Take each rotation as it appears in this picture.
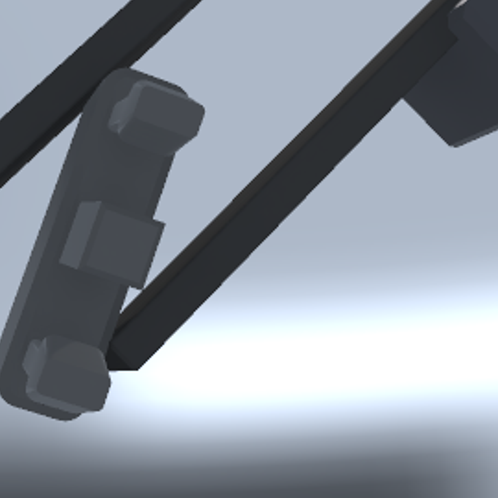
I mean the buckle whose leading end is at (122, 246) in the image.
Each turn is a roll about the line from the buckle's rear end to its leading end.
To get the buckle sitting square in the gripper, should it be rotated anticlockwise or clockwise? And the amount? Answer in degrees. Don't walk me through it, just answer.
27 degrees clockwise
